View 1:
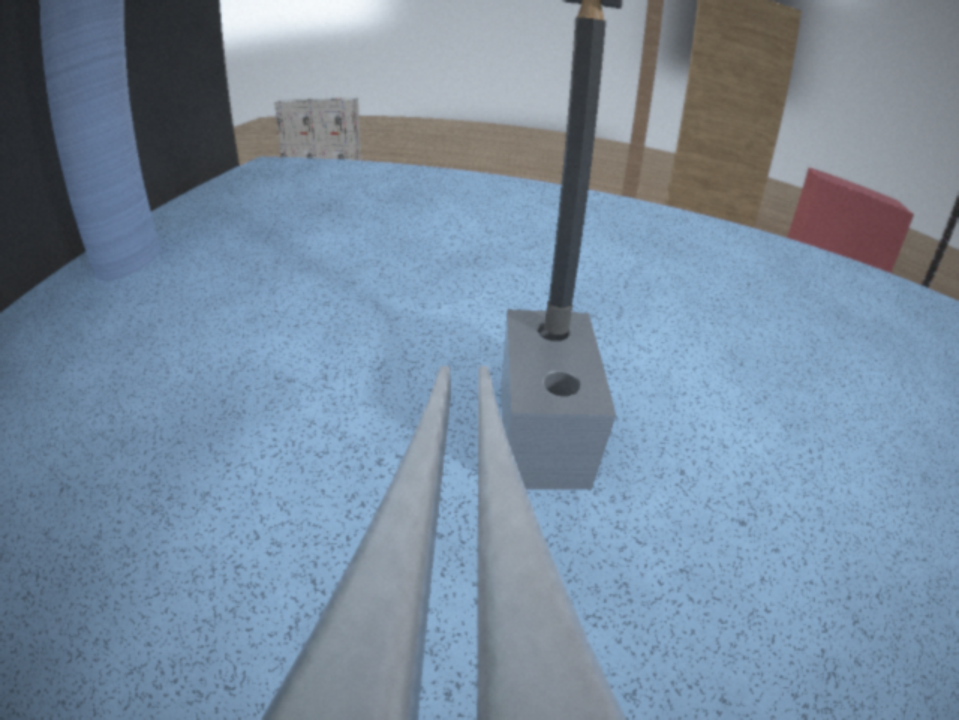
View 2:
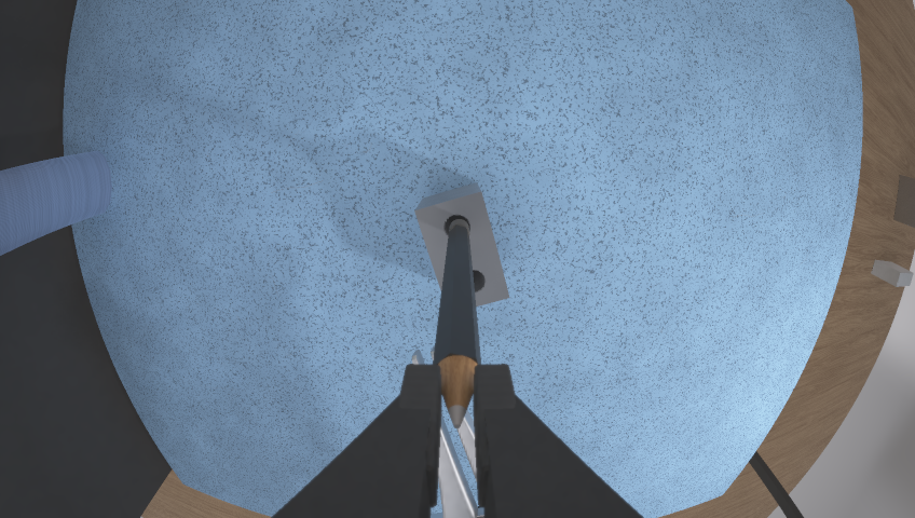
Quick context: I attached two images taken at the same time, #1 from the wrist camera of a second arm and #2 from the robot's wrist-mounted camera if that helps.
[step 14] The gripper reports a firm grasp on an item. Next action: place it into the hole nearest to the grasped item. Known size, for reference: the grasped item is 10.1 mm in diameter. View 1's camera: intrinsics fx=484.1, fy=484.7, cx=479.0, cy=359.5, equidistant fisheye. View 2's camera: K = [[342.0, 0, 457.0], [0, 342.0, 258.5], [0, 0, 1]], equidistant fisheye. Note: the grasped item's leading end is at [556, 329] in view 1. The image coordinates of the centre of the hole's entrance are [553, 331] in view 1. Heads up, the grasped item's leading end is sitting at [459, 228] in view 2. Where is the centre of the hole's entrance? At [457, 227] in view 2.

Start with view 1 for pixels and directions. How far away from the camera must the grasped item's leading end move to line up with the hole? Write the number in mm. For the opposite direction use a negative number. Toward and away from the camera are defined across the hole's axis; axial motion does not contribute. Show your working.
View 1: leading end at [556, 329], hole at [553, 331]
View 2: leading end at [459, 228], hole at [457, 227]
Let g be the gap along the axis, d the offset away from view 1's camera, and s the offset to the right in view 1
s ≈ 1.1 mm
In view 1 it looks 1.0 mm out along the axis: 0.82 g + 0.58 d = 1.0
In view 2 it looks 0.3 mm out along the axis: 0.23 g - 0.97 d - 0.09 s = 0.3
Solving: g = 1.3 mm, d = -0.1 mm
Answer: 0.1
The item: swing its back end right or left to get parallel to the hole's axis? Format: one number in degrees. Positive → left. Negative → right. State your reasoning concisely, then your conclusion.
Leading end at [556, 329]
50 mm back along its center line: [571, 213]
If it were straight, that would be at [572, 213]
The difference has a component of 1.1 px left
At about 2.86 px/mm, that's 1.1 / 2.86 = 0.4 mm
Its back end leans asin(0.4 / 50) = 0° that way
Answer: 0
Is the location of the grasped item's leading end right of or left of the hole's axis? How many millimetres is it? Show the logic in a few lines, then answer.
Leading end at [556, 329], hole at [553, 331]
Gap along the axis ≈ 1.3 mm
Pushed straight in, it lands at [556, 331]
Its miss has a component of 2.8 px right
Scale that way ≈ 2.46 px/mm
Offset = 2.8 / 2.46 = 1.1 mm
Answer: Right, 1.1 mm
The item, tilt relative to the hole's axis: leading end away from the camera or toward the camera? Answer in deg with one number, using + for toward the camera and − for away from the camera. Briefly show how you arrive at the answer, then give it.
Leading end at [556, 329]
50 mm back along its center line: [571, 213]
If it were straight, that would be at [572, 213]
The difference has a component of 0.0 px away from the camera
At about 1.02 px/mm, that's 0.0 / 1.02 = 0.0 mm
Its back end leans asin(0.0 / 50) = 0° that way
Answer: 0
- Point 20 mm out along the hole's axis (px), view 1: [559, 288]
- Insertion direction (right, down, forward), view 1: [-0.03, 0.77, 0.63]
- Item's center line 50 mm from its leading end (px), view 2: [458, 259]
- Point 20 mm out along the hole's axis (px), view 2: [457, 237]
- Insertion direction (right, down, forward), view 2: [0.00, -0.32, 0.95]
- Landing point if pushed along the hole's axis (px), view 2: [459, 227]
